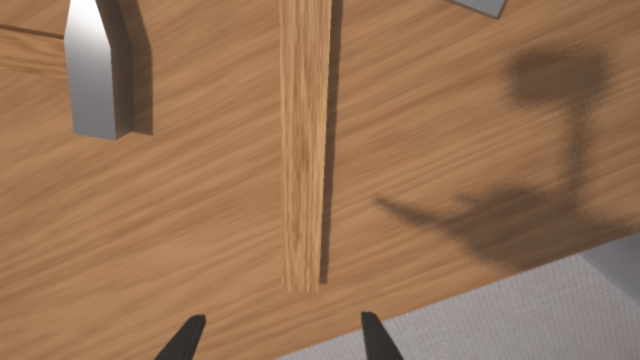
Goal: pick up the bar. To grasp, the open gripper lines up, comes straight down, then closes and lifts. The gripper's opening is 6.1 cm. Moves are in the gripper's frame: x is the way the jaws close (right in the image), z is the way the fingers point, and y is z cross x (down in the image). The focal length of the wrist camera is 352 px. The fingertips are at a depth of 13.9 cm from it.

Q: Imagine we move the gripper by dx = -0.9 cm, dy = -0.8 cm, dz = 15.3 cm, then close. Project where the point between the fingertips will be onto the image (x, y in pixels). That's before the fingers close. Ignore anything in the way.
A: [287, 160]

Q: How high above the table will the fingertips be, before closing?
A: 1.9 cm

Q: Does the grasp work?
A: No
